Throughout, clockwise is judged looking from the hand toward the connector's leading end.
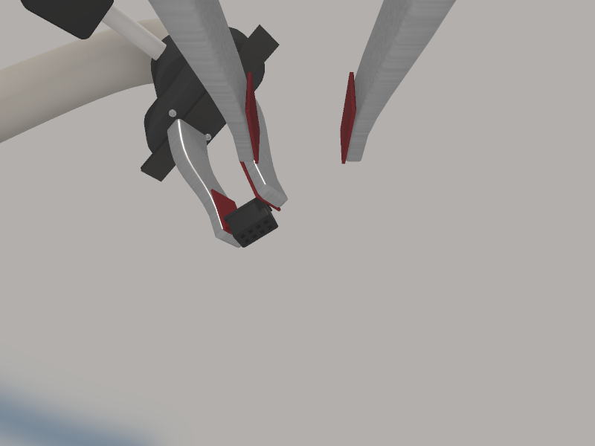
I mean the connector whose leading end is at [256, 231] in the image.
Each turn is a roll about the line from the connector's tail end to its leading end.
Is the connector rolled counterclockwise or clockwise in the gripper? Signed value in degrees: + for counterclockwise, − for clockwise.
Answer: 19
